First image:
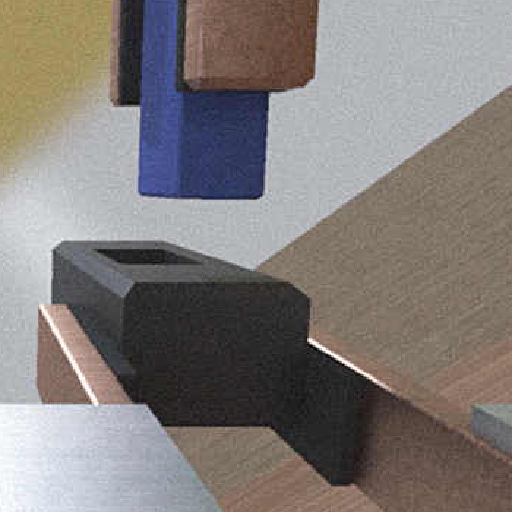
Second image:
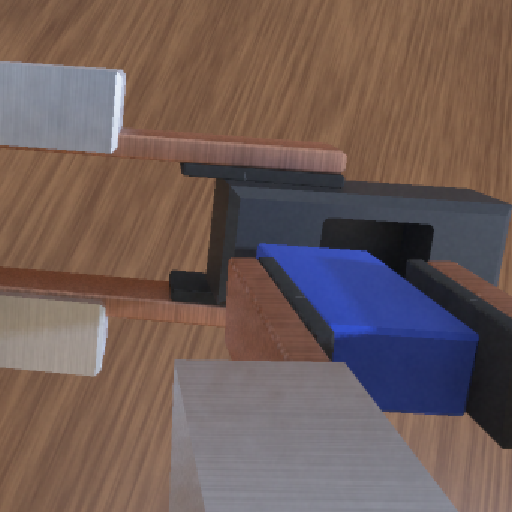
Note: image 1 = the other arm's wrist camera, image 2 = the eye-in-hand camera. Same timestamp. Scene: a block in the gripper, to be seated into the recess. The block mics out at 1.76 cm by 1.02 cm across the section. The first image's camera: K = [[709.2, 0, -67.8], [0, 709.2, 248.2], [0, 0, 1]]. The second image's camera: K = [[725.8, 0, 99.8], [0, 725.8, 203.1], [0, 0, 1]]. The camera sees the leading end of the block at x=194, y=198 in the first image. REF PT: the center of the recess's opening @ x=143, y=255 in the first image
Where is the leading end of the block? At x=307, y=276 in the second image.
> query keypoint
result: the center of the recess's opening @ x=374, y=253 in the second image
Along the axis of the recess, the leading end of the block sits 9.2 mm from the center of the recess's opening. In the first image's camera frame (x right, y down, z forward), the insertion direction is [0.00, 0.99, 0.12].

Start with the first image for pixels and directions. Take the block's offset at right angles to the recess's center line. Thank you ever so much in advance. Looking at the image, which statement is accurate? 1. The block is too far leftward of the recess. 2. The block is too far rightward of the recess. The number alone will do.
2
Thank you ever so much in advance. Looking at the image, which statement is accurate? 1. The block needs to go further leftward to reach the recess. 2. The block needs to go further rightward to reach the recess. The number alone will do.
1
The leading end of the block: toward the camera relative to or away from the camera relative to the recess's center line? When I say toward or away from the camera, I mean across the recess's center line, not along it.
Toward
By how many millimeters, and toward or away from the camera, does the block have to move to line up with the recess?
12.4 mm away from the camera.
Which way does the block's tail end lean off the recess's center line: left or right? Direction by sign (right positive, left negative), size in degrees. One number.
0
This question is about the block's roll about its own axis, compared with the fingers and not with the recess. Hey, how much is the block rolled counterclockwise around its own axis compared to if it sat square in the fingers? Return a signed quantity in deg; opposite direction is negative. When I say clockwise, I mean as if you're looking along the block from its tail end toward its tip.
-4
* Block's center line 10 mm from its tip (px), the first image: x=198, y=119
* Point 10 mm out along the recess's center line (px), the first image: x=146, y=188
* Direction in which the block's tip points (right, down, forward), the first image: [-0.01, 1.00, 0.10]
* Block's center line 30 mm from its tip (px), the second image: x=382, y=355
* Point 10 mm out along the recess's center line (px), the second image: x=397, y=270
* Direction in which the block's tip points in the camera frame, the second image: [-0.02, -0.22, 0.98]
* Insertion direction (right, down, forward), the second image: [0.00, -0.20, 0.98]
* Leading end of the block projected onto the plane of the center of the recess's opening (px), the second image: x=292, y=260
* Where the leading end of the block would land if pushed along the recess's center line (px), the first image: x=191, y=269
